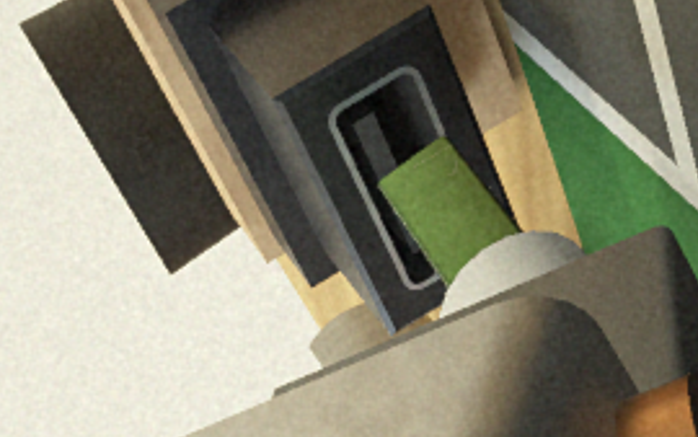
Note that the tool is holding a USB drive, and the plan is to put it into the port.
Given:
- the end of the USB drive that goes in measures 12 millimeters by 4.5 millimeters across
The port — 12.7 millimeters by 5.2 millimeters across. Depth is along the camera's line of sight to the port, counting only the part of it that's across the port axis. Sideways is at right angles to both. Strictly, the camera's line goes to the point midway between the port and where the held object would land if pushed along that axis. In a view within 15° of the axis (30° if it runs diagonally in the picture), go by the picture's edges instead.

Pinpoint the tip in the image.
(459, 233)
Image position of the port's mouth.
(411, 183)
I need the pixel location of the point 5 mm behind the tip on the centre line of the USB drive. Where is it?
(493, 279)
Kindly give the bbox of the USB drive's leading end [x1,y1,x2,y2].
[374, 130, 536, 326]
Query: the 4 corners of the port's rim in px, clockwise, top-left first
(331, 116), (410, 68), (484, 244), (413, 287)
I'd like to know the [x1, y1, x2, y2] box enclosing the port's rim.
[331, 68, 484, 287]
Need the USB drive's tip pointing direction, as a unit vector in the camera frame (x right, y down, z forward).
[-0.34, -0.65, 0.68]
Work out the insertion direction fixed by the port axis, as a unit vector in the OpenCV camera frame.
[-0.36, -0.59, 0.73]
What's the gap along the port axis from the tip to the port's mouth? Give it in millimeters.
7.4 mm
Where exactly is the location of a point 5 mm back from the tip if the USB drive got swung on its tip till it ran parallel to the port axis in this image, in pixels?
(495, 272)
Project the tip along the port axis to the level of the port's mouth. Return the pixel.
(410, 181)
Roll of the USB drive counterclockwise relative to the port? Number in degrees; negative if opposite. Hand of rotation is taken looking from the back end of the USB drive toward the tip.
8
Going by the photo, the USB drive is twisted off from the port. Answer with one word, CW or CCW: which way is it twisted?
CCW
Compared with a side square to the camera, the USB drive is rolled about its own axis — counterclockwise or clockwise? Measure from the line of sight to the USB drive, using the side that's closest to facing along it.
Clockwise
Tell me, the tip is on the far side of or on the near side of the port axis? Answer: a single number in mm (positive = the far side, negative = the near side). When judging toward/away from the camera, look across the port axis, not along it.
-0.1
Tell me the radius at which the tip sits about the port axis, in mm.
0.1
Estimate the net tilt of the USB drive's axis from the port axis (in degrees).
5
